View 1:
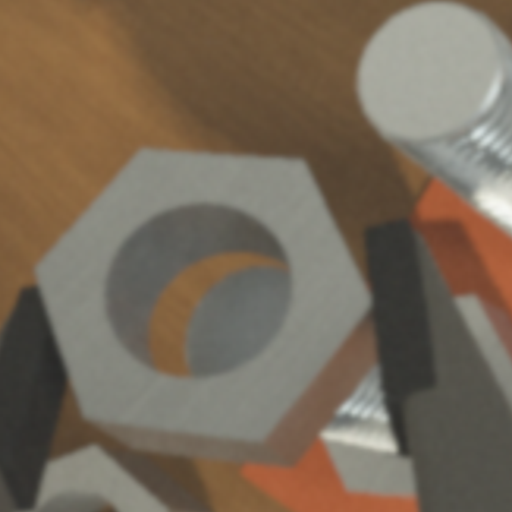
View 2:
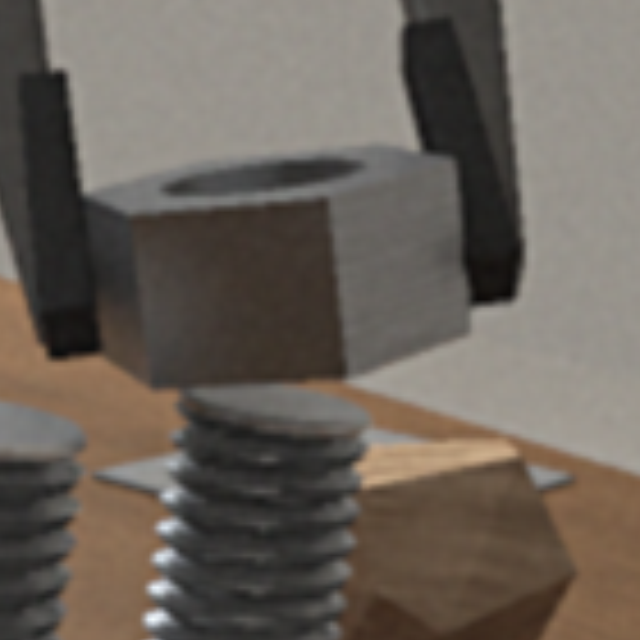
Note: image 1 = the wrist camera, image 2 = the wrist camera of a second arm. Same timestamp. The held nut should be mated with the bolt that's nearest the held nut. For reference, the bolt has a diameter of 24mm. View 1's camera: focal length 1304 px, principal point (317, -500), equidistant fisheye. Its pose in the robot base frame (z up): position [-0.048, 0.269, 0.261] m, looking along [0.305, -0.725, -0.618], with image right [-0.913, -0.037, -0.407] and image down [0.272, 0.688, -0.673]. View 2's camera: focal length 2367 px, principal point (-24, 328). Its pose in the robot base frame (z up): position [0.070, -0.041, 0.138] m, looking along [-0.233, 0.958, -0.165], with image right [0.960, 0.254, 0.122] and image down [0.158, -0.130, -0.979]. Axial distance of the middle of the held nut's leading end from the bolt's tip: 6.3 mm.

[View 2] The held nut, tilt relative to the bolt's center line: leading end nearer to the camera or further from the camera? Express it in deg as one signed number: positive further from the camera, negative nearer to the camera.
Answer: 4

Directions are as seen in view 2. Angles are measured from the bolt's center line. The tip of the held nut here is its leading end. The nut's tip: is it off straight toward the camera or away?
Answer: Away, by 4°.

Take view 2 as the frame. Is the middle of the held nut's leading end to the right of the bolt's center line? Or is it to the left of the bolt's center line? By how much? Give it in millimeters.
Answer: Left, 0.1 mm

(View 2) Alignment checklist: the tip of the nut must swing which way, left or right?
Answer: left

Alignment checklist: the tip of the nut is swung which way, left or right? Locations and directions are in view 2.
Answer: right
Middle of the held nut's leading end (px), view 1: (233, 331)
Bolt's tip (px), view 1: (253, 339)
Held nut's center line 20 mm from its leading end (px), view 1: (197, 289)
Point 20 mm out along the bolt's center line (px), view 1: (184, 312)
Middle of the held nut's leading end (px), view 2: (282, 347)
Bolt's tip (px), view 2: (275, 399)
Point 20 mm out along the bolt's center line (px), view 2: (299, 233)
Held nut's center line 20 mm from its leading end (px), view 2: (262, 180)
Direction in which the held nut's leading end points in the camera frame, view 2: [0.14, 0.97, 0.19]
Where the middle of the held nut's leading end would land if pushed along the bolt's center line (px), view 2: (274, 399)
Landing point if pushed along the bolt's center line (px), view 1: (253, 338)

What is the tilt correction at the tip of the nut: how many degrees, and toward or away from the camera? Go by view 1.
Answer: 11° toward the camera
